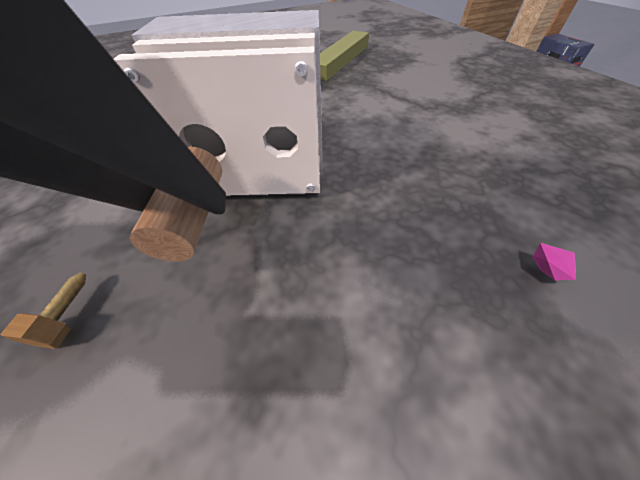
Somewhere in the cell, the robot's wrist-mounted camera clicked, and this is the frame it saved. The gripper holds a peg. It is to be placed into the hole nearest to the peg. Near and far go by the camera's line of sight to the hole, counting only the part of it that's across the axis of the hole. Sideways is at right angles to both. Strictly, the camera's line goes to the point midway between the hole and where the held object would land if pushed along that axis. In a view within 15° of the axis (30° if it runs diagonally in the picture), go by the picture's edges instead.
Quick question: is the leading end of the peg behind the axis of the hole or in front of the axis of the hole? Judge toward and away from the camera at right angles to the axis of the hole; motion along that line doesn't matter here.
Behind

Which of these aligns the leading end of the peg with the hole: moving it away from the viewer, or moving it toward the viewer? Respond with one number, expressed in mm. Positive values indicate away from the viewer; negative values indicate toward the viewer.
-2.9

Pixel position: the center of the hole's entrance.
(203, 145)

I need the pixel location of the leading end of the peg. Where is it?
(199, 166)

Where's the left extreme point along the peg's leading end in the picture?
(175, 154)

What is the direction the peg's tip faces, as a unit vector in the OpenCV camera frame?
[0.00, -0.79, 0.61]

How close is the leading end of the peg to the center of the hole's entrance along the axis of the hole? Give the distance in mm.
13.2 mm

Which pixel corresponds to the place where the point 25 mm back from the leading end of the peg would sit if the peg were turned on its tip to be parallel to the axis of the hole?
(183, 200)

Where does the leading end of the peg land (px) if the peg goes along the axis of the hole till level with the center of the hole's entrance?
(206, 151)

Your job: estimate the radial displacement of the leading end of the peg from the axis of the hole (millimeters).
3.9
